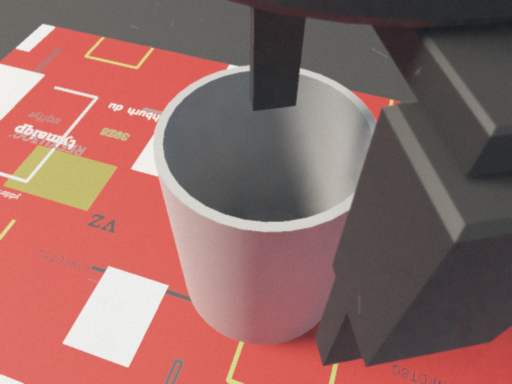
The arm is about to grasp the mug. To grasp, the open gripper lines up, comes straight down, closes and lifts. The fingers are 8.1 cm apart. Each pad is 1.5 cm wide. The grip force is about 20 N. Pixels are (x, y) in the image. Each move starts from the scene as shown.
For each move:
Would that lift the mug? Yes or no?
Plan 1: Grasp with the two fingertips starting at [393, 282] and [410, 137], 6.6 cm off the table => No
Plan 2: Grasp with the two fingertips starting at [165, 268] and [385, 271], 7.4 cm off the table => No
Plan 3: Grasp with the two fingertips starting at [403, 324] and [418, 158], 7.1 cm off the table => No
